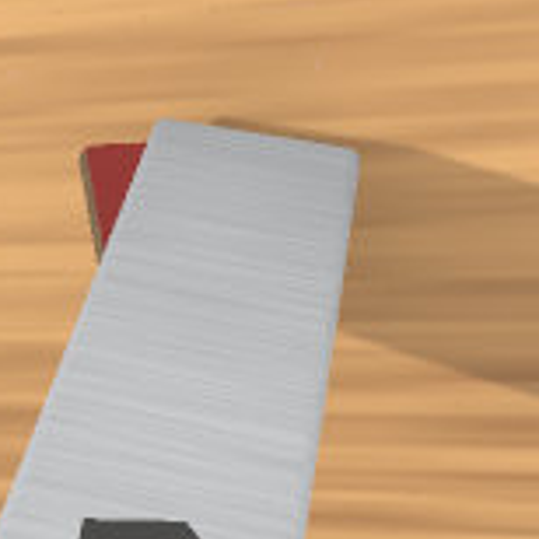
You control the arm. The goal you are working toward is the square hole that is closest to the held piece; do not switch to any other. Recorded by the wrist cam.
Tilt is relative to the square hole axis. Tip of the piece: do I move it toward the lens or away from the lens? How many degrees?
Away from the lens, 4°
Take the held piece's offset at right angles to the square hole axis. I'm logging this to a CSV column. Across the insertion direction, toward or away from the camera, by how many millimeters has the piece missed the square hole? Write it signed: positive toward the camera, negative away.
4.4
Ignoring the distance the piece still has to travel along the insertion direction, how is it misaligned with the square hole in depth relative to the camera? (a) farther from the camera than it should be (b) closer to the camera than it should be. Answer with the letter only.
b
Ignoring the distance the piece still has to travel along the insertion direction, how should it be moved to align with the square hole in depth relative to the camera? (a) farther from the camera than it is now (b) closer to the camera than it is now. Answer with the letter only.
a
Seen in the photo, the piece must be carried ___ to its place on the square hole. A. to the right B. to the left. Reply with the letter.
B
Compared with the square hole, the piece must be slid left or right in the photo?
Left
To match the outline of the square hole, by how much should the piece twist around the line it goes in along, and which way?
Anticlockwise, 13°.
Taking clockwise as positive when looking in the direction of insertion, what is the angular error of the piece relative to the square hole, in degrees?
13°
